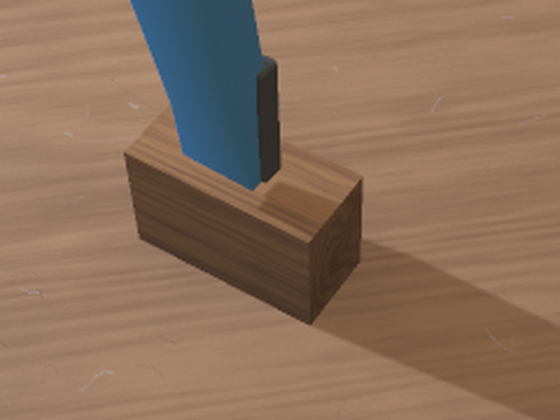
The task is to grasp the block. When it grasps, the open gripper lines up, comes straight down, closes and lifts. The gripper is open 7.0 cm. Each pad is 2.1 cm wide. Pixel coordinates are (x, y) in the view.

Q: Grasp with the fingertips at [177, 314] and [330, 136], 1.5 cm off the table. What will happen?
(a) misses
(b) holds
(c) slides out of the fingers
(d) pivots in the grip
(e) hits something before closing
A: b
